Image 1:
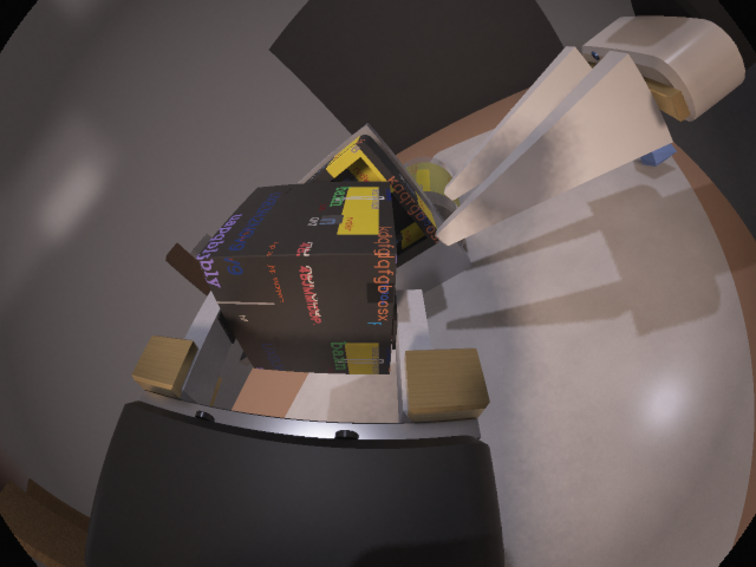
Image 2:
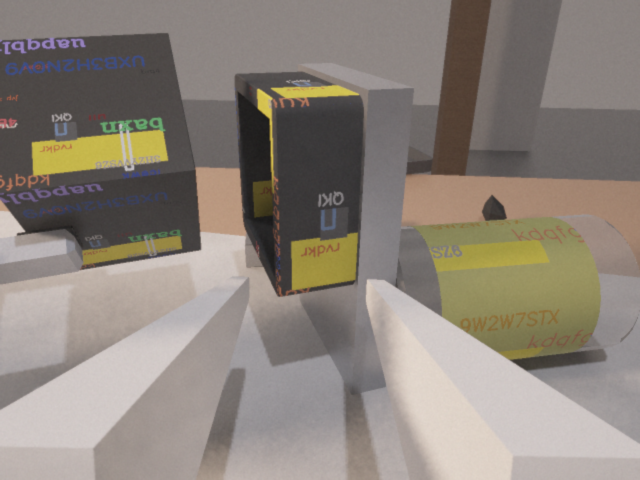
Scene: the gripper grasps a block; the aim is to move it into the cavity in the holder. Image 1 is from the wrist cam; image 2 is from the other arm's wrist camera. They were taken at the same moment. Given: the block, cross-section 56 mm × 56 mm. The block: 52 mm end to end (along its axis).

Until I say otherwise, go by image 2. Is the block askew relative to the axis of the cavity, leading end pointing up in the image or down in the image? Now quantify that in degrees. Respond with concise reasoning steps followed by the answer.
Leading end at (186, 149)
50 mm back along its center line: (35, 166)
If it were straight, that would be at (34, 161)
The difference has a component of 5.2 px down in the image
At about 3.04 px/mm, that's 5.2 / 3.04 = 1.7 mm
Its back end leans asin(1.7 / 50) = 2° that way, so its leading end points up in the image
=> 2° up
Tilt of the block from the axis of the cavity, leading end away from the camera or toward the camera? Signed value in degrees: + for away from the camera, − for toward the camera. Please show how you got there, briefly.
Leading end at (186, 149)
50 mm back along its center line: (35, 166)
If it were straight, that would be at (34, 161)
The difference has a component of 0.4 px away from the camera
At about 0.72 px/mm, that's 0.4 / 0.72 = 0.6 mm
Its back end leans asin(0.6 / 50) = 1° that way, so its leading end points toward the camera
=> -1
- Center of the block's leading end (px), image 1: (326, 239)
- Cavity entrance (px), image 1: (354, 229)
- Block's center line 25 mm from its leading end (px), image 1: (317, 274)
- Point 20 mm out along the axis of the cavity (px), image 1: (350, 249)
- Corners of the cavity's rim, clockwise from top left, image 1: (282, 223), (360, 156), (427, 238), (350, 286)
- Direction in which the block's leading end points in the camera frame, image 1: [0.00, -0.65, 0.76]
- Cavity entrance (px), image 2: (254, 178)
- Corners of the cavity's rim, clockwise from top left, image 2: (237, 90), (270, 118), (275, 278), (244, 218)
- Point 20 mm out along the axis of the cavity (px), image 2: (202, 183)
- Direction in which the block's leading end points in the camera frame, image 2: [0.95, -0.16, 0.27]
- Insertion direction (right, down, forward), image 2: [0.95, -0.13, 0.29]
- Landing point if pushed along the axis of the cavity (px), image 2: (251, 145)
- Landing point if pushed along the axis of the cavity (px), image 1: (334, 217)
